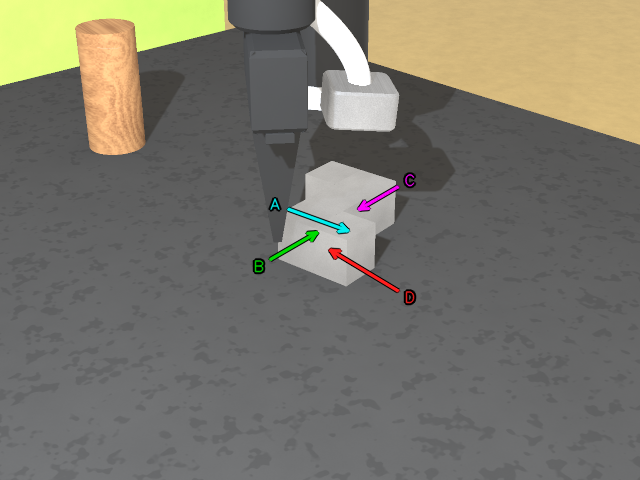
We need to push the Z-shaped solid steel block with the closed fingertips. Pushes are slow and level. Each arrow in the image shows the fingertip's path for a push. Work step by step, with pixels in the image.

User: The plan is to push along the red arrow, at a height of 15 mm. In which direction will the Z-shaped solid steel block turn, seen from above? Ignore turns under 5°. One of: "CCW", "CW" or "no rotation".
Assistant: Center of mass: (338, 219)
Path: (397, 290) to (330, 250)
Looking along the push, its line passes 29 mm left of the center of mass.
Pushing on the left turns it clockwise.
Answer: CW
